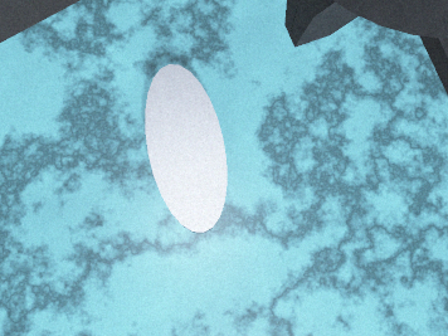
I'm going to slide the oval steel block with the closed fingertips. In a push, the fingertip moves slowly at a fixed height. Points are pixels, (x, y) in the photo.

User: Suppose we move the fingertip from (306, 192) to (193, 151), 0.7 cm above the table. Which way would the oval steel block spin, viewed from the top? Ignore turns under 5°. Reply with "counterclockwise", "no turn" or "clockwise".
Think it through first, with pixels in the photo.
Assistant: In the photo, it goes mostly left.
The center of mass is at (186, 149).
The push's line passes through the center of mass.
Pushing left, through the center of mass, slides it with almost no turn.
Answer: no turn
